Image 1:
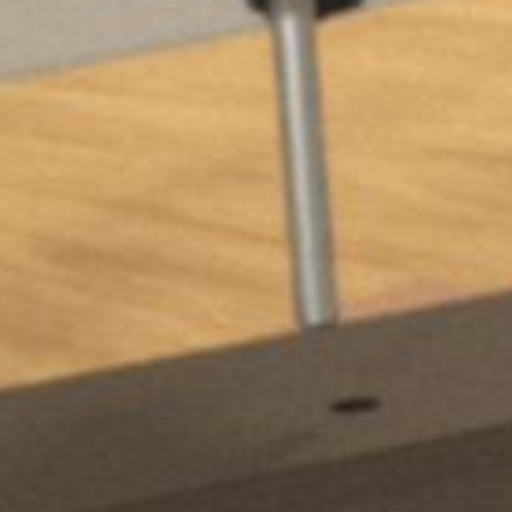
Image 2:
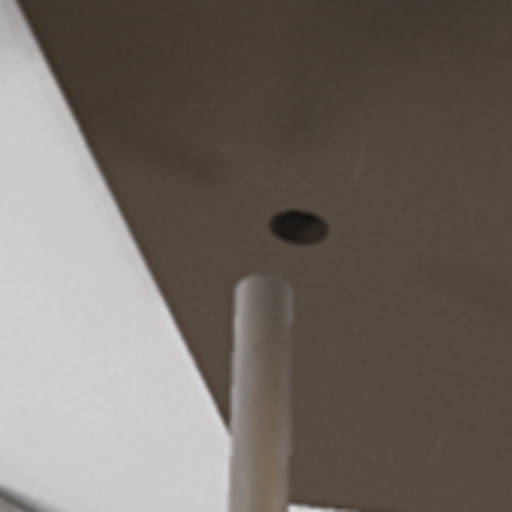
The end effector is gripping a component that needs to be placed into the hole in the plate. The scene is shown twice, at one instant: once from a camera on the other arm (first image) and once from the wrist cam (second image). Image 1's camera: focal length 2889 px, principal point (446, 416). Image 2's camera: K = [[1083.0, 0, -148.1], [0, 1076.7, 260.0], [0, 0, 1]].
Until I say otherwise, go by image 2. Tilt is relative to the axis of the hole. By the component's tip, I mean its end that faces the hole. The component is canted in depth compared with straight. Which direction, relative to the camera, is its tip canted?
Toward the camera
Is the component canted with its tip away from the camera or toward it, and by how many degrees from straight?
Tip toward the camera, 2°
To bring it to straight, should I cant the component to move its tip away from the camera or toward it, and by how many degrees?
Tip away from the camera, 2°
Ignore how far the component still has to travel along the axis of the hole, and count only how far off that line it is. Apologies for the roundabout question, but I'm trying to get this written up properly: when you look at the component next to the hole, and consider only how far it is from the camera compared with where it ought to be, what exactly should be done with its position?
Move it farther from the camera
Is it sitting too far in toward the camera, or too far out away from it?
Too far in toward the camera
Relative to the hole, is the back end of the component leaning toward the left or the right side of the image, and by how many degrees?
Toward the right side, 8 degrees
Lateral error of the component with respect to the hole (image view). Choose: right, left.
Left
